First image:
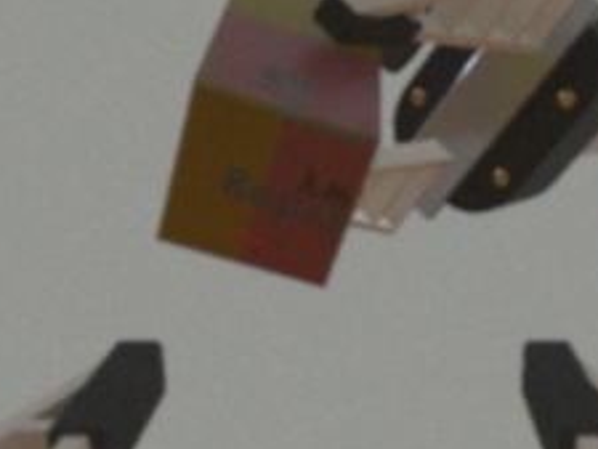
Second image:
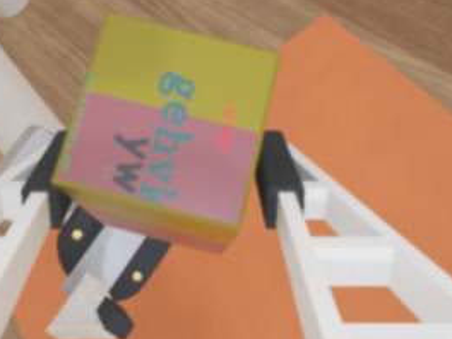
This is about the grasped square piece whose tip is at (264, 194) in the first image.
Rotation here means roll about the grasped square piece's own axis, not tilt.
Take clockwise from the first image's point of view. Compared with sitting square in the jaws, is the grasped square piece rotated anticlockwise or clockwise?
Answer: anticlockwise
